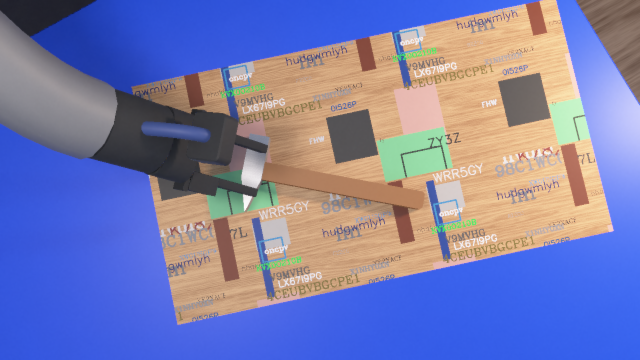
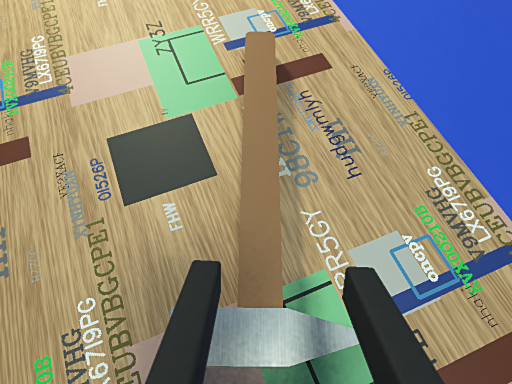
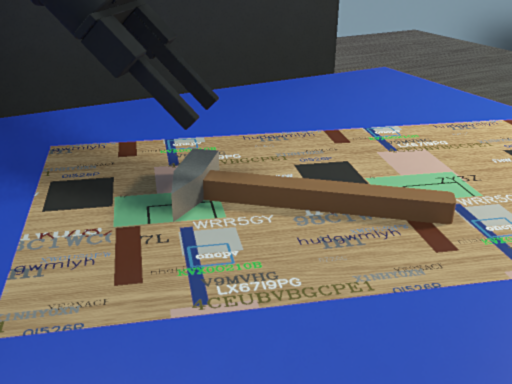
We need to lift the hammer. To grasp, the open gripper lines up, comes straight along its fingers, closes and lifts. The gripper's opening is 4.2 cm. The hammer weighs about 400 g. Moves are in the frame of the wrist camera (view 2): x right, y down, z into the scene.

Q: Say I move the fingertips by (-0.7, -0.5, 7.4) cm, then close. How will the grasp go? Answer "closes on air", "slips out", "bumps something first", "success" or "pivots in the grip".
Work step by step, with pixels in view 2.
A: Open fingertips: (221, 235) and (297, 238)
Their height above the table: 1.1 cm
Way in: clear.
The fingers overlap it by 1.7 cm from their tips.
Width at the pads: 2.2 cm
Once gripped, the pads press on it head-on.
Weight: about 400 g
Center of mass: (254, 309)
The pads can hold that.
Answer: success

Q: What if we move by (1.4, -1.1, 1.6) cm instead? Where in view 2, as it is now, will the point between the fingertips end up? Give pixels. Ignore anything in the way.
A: (314, 241)

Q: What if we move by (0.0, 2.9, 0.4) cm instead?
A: (281, 357)
